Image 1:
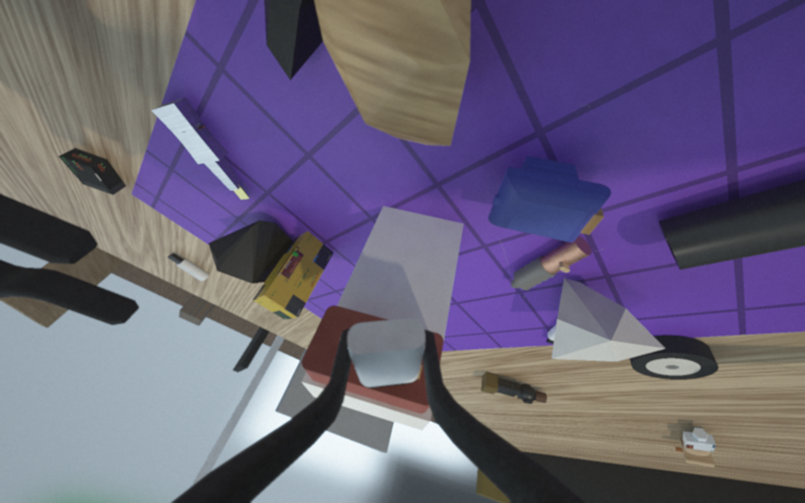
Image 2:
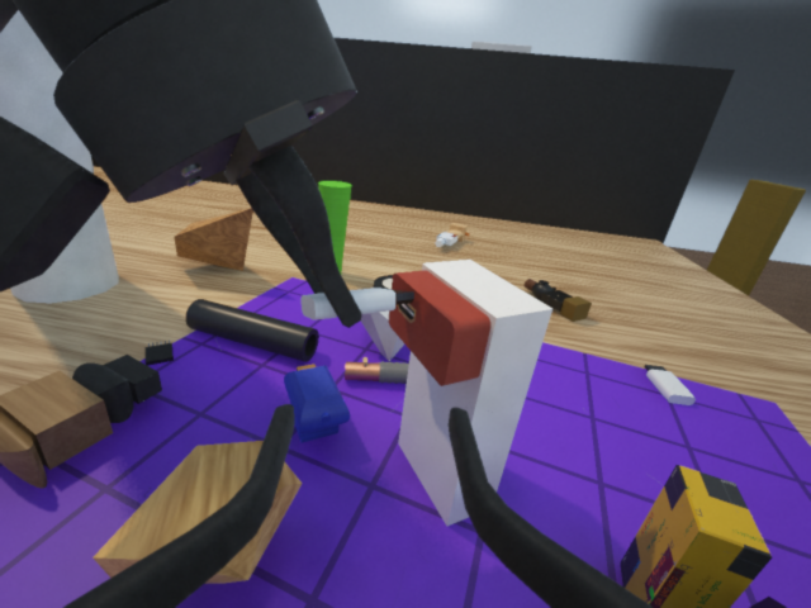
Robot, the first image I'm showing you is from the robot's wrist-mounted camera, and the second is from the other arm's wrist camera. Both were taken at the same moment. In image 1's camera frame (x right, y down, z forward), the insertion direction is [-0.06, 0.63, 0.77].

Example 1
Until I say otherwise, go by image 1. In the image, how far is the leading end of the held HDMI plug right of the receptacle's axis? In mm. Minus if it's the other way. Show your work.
Leading end at (389, 379), receptacle at (398, 362)
Gap along the axis ≈ 1.4 mm
Pushed straight in, it lands at (389, 380)
Its miss has a component of 7.0 px left
Scale that way ≈ 2.82 px/mm
Offset = 7.0 / 2.82 = 2.5 mm
Final answer: -2.5
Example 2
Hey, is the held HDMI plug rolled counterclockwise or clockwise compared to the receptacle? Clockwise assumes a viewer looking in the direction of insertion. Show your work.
Across its leading end, its midline runs from (369, 381) to (410, 376)
Matched to the receptacle, that would run from (370, 373) to (409, 384)
So it's rolled about 21° counterclockwise
Final answer: counterclockwise
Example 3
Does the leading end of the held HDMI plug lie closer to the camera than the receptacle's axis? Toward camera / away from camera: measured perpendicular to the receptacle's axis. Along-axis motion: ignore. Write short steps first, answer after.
Image 1: leading end at (389, 379), receptacle at (398, 362)
Image 2: leading end at (405, 296), receptacle at (405, 309)
Let g be the gap along the axis, d the offset away from image 1's camera, and s the offset to the right in image 1
s ≈ -2.5 mm
In image 1 it looks -5.7 mm out along the axis: 0.3 g + 0.95 d + 0.04 s = -5.7
In image 2 it looks -0.8 mm out along the axis: 0.9 g + 0.16 d + 0.41 s = -0.8
Solving: g = 1.4 mm, d = -6.3 mm
Final answer: yes
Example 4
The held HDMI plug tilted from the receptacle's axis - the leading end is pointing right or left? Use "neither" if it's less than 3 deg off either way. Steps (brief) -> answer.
Leading end at (389, 379)
30 mm back along its center line: (387, 349)
If it were straight, that would be at (392, 347)
The difference has a component of 4.8 px left
At about 3.86 px/mm, that's 4.8 / 3.86 = 1.2 mm
Its back end leans asin(1.2 / 30) = 2° that way, so its leading end points right
Final answer: neither
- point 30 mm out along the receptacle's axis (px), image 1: (404, 328)
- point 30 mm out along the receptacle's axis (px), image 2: (334, 318)
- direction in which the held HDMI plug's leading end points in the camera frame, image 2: [0.88, -0.10, 0.46]
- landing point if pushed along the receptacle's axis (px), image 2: (409, 296)
